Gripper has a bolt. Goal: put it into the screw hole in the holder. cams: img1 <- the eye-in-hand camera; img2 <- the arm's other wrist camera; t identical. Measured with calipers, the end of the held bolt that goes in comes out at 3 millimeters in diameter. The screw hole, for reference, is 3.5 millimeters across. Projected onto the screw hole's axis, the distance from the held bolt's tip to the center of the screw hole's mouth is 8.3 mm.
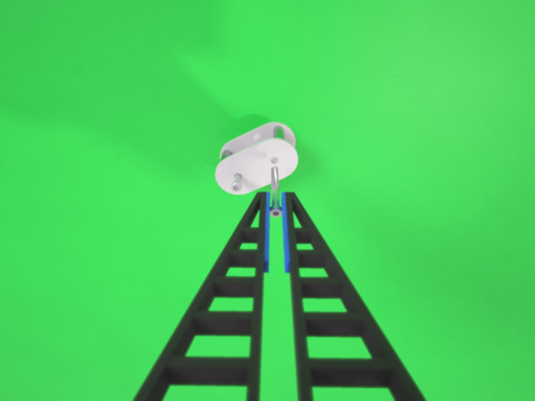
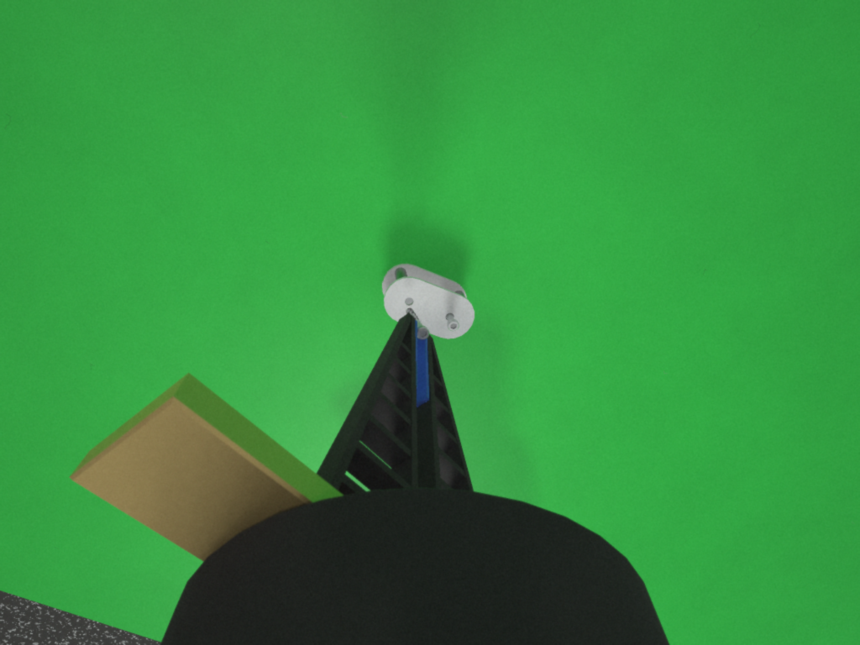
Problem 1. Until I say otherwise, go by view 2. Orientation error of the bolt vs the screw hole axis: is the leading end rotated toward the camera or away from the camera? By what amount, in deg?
4° away
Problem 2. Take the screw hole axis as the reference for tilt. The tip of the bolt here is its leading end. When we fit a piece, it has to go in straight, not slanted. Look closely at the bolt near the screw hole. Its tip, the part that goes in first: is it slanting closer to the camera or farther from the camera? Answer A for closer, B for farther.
B
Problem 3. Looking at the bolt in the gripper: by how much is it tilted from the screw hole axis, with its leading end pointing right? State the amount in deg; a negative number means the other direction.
-6
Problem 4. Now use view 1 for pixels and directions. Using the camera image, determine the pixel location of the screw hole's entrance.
(274, 160)
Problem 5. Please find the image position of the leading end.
(274, 168)
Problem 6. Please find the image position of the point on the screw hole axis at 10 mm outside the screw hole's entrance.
(274, 172)
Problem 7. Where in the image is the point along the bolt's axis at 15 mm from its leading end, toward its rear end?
(275, 193)
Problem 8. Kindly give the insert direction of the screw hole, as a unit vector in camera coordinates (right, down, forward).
[0.01, -0.60, 0.80]
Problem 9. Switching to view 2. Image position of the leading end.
(409, 311)
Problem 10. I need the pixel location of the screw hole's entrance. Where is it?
(409, 301)
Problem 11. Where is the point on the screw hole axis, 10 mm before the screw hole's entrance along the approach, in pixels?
(411, 311)
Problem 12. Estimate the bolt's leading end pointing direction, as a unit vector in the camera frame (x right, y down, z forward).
[-0.22, -0.32, 0.92]
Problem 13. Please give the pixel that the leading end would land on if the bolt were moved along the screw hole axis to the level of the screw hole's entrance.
(407, 303)
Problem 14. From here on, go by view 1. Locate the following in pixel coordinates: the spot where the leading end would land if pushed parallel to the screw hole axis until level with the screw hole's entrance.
(274, 158)
